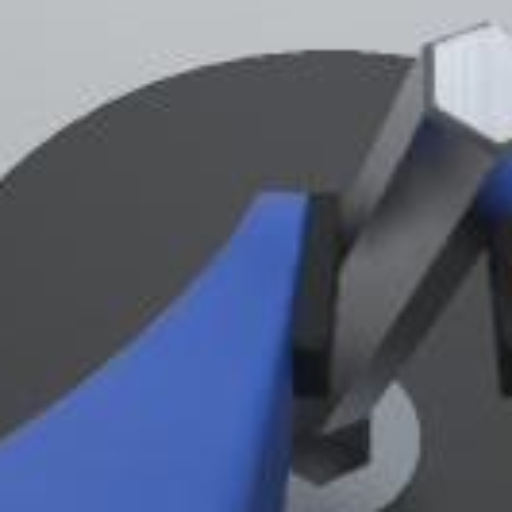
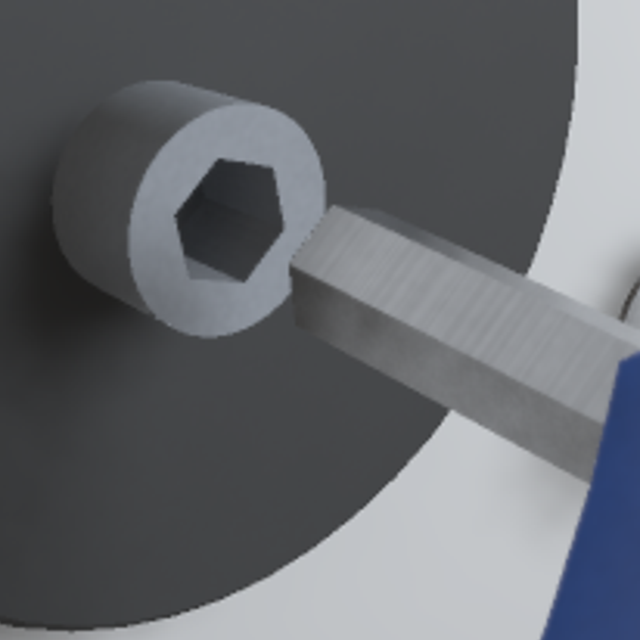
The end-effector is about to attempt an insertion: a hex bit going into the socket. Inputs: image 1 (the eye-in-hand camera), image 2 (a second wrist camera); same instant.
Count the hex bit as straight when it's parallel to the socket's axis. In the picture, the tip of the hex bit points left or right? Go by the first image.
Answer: left

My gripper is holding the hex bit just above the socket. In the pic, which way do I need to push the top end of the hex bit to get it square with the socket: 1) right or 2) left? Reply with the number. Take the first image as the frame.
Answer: 2

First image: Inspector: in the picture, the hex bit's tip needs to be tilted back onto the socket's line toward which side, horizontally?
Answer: Right

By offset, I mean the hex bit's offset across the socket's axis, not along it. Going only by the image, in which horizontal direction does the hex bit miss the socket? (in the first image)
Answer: Leftward
